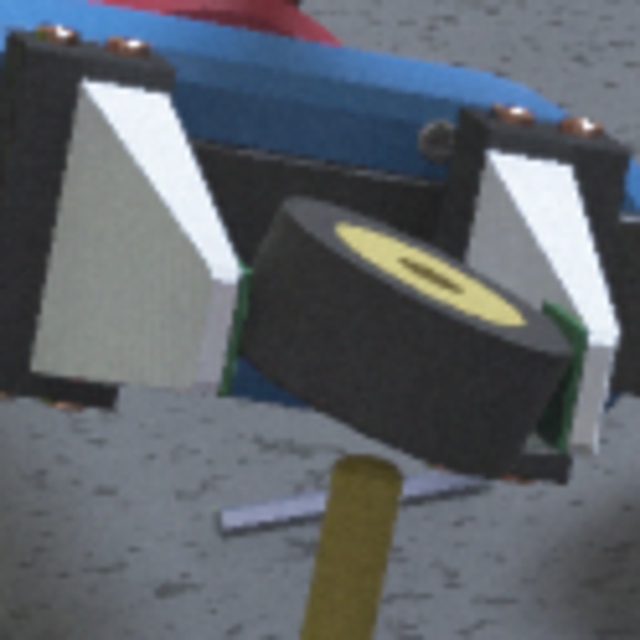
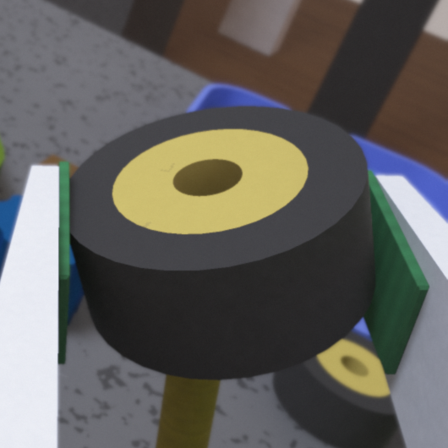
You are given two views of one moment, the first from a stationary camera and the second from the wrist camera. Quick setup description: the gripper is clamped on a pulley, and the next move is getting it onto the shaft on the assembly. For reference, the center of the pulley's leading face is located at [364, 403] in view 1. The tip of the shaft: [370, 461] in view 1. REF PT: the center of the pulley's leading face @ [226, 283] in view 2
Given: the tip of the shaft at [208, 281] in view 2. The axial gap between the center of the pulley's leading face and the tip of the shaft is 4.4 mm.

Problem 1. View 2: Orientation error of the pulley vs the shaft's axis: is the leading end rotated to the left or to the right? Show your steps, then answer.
Leading end at [226, 283]
10 mm back along its center line: [213, 213]
If it were straight, that would be at [239, 212]
The difference has a component of 24.9 px to the left
At about 9.18 px/mm, that's 24.9 / 9.18 = 2.7 mm
Its back end leans asin(2.7 / 10) = 16° that way, so its leading end points to the right
Answer: right

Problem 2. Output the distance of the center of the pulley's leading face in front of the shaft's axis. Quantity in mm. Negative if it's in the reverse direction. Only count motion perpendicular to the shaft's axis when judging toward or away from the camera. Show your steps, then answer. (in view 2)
View 2: leading end at [226, 283], shaft at [208, 281]
View 1: leading end at [364, 403], shaft at [370, 461]
Let g be the gap along the axis, d the offset away from view 2's camera, and s the offset to the right in view 2
s ≈ 2.1 mm
In view 2 it looks 0.2 mm out along the axis: 0.8 g + 0.6 d - 0.01 s = 0.2
In view 1 it looks 5.6 mm out along the axis: 0.97 g - 0.23 d + 0.01 s = 5.6
Solving: g = 4.4 mm, d = -5.5 mm
Answer: 5.5
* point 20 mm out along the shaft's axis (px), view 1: [407, 270]
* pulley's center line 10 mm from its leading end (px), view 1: [409, 317]
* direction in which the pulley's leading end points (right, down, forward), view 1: [-0.46, 0.86, 0.21]
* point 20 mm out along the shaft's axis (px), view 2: [232, 142]
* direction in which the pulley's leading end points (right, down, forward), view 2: [0.24, 0.85, 0.46]
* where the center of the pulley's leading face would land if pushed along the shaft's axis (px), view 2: [221, 312]
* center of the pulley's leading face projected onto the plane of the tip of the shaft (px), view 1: [356, 445]
